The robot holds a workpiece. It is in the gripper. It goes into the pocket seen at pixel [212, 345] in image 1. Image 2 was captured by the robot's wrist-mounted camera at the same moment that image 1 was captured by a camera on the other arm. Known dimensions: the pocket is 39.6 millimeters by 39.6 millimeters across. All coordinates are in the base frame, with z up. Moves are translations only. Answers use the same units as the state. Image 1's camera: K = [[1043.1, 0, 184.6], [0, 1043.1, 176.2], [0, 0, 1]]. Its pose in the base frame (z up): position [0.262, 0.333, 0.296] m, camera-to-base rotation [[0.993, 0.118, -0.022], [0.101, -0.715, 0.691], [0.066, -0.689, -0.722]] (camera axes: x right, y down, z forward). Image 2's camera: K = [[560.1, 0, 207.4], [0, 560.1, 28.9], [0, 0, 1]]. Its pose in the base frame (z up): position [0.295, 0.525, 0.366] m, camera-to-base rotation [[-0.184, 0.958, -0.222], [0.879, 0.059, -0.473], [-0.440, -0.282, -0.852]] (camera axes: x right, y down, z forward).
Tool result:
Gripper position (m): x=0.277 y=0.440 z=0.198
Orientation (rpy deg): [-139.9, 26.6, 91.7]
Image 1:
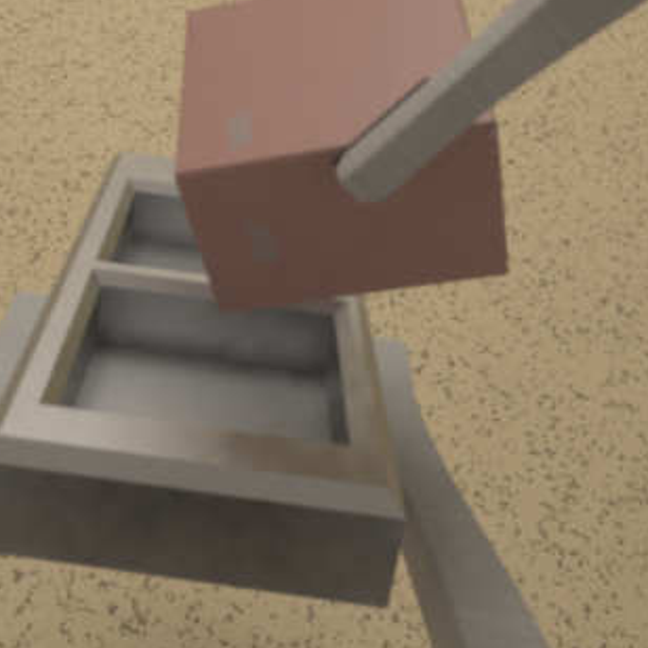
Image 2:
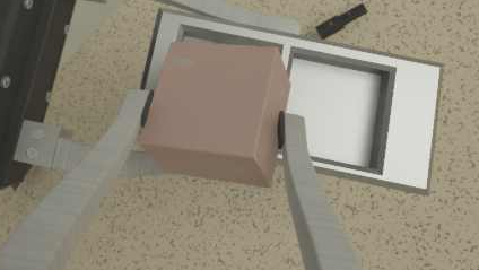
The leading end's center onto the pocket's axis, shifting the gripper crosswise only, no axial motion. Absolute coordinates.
x=0.259 y=0.435 z=0.200
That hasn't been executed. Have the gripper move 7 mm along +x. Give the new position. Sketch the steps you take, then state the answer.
Now at x=0.277 y=0.440 z=0.198
Move by x=0.007 y=0.000 z=0.000
x: 0.277 + 0.007 = 0.284
y: 0.440 + 0.000 = 0.440
z: 0.198 + 0.000 = 0.198
So: x=0.284 y=0.440 z=0.198
